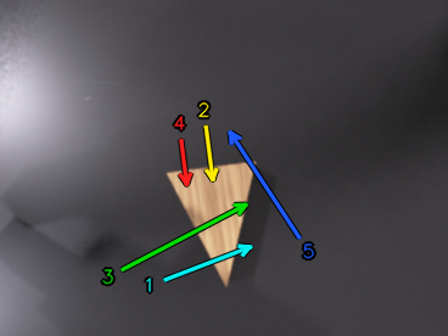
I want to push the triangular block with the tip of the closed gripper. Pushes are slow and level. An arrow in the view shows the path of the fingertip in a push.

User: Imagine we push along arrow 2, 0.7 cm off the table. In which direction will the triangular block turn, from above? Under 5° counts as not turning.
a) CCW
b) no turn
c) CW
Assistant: b
